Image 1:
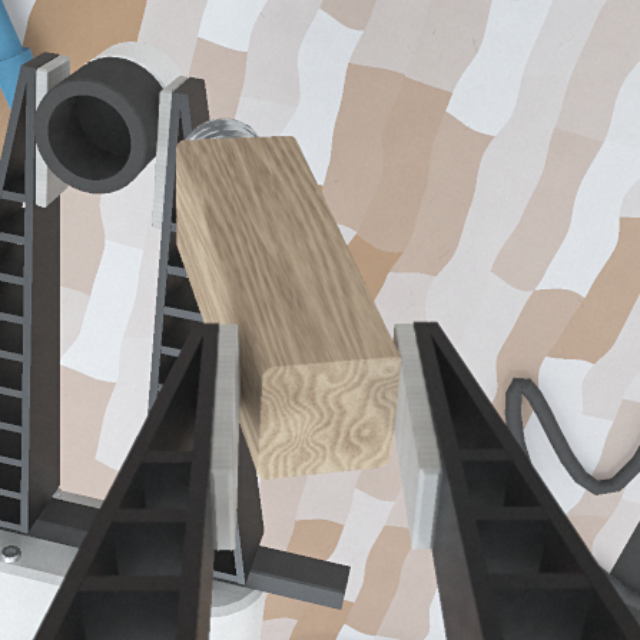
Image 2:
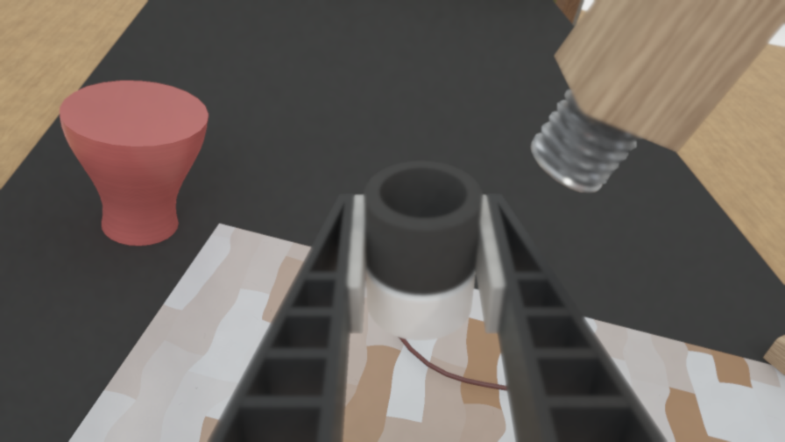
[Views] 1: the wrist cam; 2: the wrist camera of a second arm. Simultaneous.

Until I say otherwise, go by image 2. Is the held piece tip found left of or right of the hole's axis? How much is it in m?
0.0259 m right
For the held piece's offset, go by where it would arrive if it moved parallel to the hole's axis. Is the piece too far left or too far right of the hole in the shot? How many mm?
Right, 25.9 mm
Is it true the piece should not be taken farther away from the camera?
Yes
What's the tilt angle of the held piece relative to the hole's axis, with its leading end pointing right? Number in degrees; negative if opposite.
-24.8
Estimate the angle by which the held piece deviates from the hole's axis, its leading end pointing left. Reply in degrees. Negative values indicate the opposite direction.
24.8
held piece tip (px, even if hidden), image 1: [220, 157]
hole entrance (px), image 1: [89, 138]
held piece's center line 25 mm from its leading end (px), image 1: [246, 219]
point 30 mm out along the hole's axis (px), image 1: [24, 195]
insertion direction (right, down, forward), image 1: [0.21, -0.49, 0.84]
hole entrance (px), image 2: [423, 191]
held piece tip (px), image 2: [564, 166]
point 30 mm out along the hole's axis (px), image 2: [428, 40]
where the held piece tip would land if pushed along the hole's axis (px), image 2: [561, 184]
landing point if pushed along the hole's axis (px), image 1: [226, 149]
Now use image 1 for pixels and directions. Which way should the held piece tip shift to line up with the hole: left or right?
left
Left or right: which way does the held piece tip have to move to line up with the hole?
left
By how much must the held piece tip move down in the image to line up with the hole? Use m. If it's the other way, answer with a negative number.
-0.0002
